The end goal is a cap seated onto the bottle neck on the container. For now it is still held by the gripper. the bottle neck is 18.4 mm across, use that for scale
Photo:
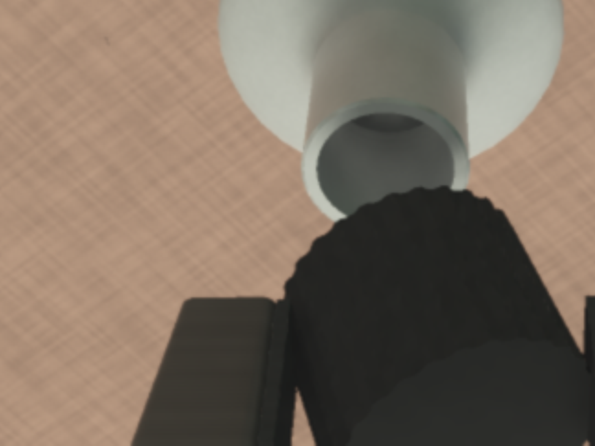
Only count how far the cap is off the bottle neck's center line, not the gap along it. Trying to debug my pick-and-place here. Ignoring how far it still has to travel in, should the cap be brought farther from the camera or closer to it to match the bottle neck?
Farther
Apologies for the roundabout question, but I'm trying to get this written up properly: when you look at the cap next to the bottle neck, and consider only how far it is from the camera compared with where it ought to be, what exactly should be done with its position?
Move it farther from the camera
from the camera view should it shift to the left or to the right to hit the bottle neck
to the left
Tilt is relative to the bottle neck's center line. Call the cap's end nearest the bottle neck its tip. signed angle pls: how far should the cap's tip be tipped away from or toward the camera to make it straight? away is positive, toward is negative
+4.5°
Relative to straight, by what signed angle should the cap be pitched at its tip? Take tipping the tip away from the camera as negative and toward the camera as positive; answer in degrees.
-4.5°
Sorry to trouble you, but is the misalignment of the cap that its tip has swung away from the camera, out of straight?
No
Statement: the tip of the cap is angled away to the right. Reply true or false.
false
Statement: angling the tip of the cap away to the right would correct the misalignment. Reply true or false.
true
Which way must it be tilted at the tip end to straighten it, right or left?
right
